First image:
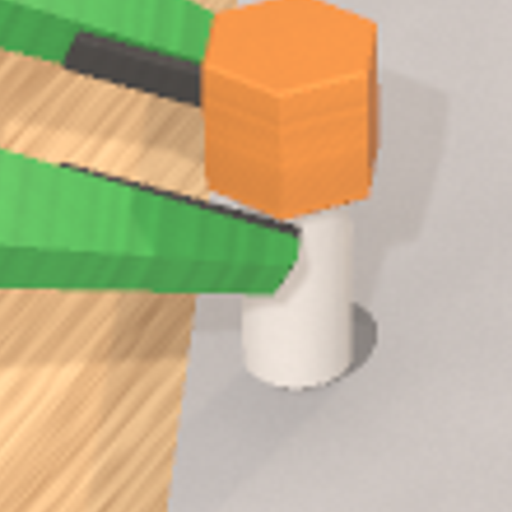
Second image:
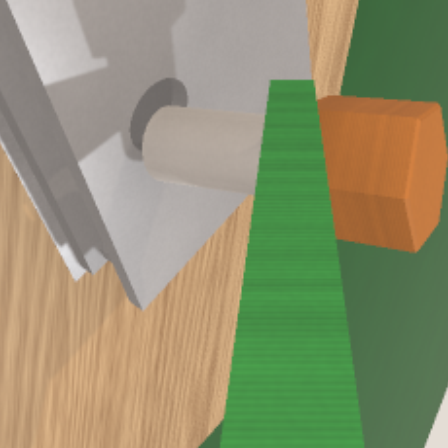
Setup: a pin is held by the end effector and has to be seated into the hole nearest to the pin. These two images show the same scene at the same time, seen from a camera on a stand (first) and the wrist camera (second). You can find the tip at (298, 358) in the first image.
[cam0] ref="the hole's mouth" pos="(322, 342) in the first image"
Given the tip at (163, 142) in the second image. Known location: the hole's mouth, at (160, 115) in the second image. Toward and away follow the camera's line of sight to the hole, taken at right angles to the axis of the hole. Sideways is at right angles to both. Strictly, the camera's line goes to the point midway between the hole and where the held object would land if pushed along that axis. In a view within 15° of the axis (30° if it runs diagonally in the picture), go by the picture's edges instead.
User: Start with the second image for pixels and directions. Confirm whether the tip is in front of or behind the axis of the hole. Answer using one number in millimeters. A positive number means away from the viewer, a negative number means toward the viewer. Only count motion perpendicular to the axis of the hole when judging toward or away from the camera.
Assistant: 2.2

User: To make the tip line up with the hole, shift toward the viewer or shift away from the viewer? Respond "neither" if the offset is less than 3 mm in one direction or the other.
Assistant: neither

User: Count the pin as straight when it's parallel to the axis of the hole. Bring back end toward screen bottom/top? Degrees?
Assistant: Toward screen bottom, 17°
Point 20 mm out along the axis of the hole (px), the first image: (276, 230)
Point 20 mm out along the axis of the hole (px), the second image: (254, 163)
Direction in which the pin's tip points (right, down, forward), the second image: [-0.89, -0.05, 0.45]
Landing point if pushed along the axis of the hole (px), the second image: (155, 138)
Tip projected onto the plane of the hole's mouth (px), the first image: (302, 368)

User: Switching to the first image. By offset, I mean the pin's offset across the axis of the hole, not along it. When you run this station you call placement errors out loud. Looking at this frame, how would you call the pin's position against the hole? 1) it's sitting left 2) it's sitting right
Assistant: 1

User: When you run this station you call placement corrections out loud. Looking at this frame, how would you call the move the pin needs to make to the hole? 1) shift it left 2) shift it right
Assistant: 2

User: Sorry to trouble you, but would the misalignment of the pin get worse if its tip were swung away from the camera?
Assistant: No

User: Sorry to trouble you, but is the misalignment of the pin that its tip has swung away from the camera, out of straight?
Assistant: No
